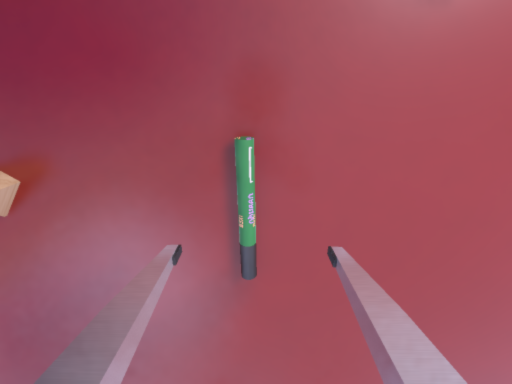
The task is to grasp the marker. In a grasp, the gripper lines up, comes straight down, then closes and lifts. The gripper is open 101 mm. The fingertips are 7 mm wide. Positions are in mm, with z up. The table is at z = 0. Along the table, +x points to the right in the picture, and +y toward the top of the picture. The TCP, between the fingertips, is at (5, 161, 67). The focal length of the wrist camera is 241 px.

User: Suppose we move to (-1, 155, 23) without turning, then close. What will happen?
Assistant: The fingers miss it, and close on air.

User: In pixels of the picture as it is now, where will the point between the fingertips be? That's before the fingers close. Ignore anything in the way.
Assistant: (249, 224)

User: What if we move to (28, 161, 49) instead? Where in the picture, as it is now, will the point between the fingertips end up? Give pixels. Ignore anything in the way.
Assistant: (285, 235)

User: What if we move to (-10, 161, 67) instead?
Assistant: (233, 248)
